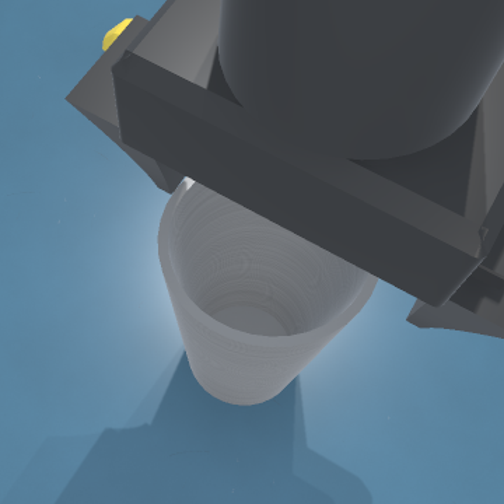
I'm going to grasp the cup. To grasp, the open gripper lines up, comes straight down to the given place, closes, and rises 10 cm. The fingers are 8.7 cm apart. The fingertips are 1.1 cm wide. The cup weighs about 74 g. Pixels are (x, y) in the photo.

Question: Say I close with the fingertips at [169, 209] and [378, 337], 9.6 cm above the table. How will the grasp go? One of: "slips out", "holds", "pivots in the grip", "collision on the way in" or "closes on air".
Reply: holds
